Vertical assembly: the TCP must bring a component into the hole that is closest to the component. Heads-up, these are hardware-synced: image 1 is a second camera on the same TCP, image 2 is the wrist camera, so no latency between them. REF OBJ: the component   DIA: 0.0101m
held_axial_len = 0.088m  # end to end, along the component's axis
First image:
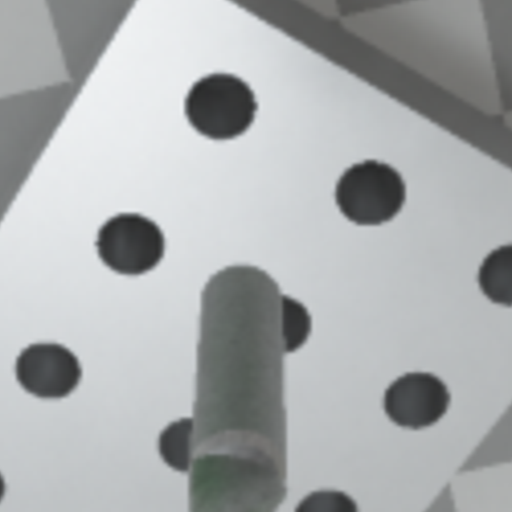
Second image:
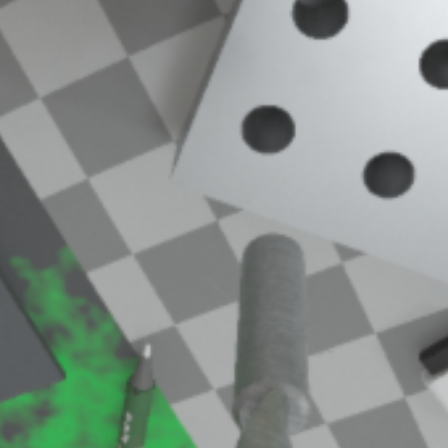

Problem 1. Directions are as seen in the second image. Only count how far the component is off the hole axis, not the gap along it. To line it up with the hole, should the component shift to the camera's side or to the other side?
the other side

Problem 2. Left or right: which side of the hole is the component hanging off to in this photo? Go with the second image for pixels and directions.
right

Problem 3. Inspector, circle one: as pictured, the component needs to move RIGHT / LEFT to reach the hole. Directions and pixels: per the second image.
Left

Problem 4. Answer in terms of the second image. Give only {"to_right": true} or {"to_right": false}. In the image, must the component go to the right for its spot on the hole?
{"to_right": false}
